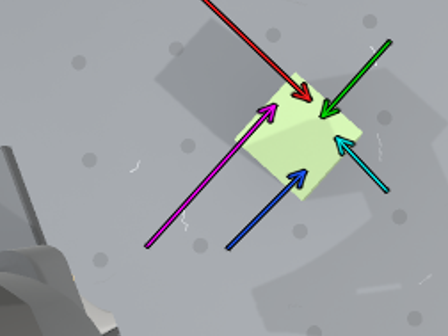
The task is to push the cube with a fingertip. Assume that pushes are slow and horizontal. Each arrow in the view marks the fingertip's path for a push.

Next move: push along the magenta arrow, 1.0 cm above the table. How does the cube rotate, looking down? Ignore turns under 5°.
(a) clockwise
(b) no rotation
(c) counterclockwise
a
